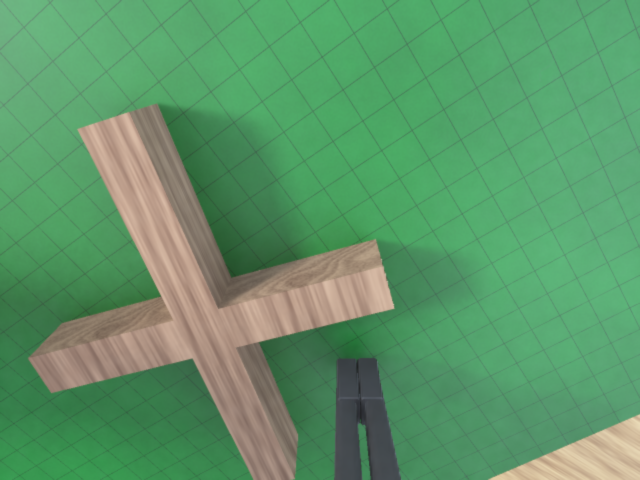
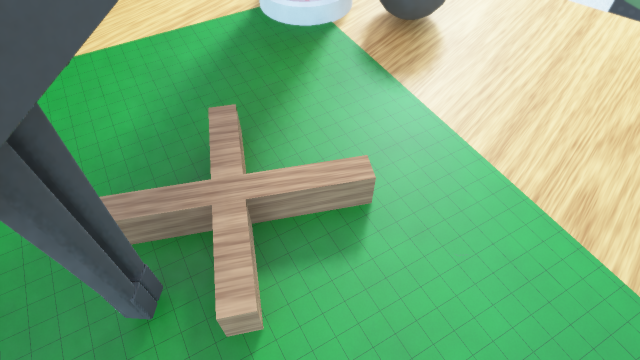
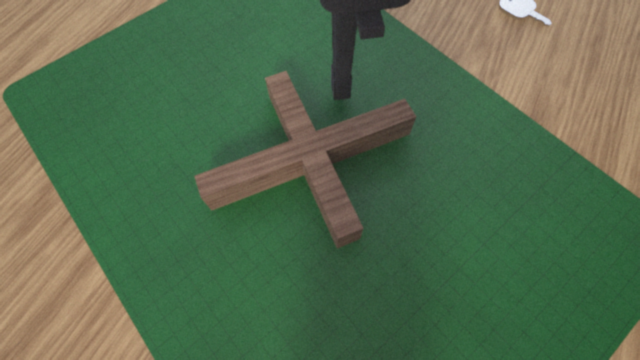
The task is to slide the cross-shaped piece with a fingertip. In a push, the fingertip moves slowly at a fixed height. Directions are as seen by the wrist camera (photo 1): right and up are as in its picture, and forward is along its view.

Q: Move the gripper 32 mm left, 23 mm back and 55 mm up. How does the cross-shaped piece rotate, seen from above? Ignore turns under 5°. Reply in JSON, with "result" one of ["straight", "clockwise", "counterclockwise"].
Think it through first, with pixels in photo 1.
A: The push goes from (356, 370) to (275, 238).
In photo 1, it goes mostly up.
The center of mass is at (212, 316). Projected to the push's height, it's at (215, 308).
The push's line passes right of the center of mass.
Pushing up, right of the center of mass, turns it counterclockwise.
Answer: {"result": "counterclockwise"}
